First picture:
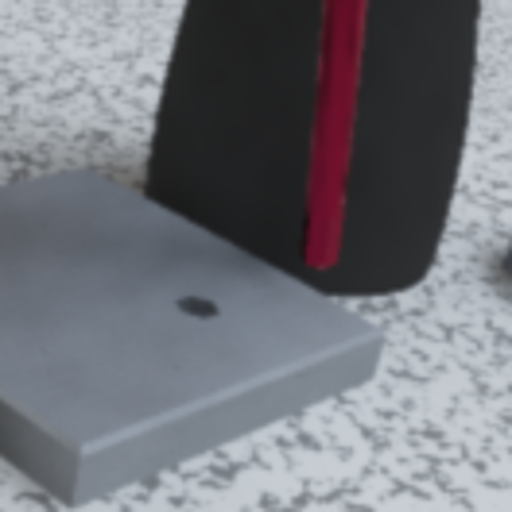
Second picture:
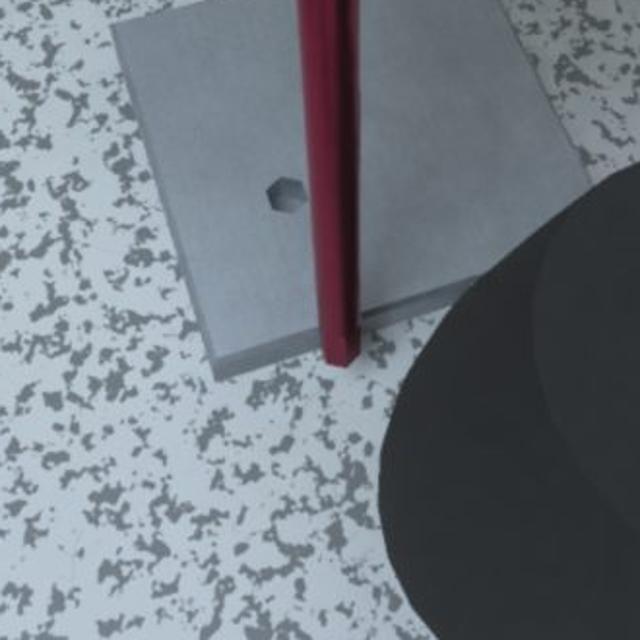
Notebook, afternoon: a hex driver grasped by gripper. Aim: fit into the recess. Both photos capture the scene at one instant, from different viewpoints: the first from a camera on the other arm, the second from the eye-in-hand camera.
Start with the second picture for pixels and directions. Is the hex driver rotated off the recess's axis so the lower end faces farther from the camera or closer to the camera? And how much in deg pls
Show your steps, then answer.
If it were straight, the hex driver would be seen about 17° from end-on
It's seen about 28° from end-on
Its tail end leans 28 - 17 = 11° farther from the camera, so its lower end points closer to the camera
So: closer, 11 deg
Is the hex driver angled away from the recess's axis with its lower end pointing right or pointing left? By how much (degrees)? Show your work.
Lower end at (340, 351)
50 mm back along its center line: (332, 140)
If it were straight, that would be at (367, 212)
The difference has a component of 39.5 px left
At about 9.08 px/mm, that's 39.5 / 9.08 = 4.4 mm
Its tail end leans asin(4.4 / 50) = 5° that way, so its lower end points right
So: right, 5 deg
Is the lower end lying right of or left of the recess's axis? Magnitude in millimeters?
right, 10.5 mm
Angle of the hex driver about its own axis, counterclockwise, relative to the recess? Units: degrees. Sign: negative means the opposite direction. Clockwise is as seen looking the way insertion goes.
-3
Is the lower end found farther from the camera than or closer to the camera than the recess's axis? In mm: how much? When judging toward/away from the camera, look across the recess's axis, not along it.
closer, 25.9 mm
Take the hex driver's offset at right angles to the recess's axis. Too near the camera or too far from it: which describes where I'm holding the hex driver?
Too near the camera.
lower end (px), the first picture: (318, 259)
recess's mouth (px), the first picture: (197, 307)
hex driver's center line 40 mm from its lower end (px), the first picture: (341, 35)
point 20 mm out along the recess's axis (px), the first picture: (222, 184)
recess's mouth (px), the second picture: (286, 195)
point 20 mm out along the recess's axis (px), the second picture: (288, 136)
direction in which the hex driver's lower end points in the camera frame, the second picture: [0.01, 0.63, 0.78]
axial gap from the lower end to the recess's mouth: 2.3 mm
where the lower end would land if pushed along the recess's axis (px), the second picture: (339, 356)
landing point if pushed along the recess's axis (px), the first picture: (315, 272)
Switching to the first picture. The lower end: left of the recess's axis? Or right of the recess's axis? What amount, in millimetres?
right, 16.6 mm
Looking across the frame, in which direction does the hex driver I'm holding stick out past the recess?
To the right.
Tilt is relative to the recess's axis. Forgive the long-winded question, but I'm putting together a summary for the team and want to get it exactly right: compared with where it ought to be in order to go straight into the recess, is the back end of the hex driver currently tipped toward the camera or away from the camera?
Toward
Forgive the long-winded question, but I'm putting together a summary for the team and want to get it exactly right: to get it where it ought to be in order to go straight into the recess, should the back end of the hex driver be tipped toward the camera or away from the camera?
Away
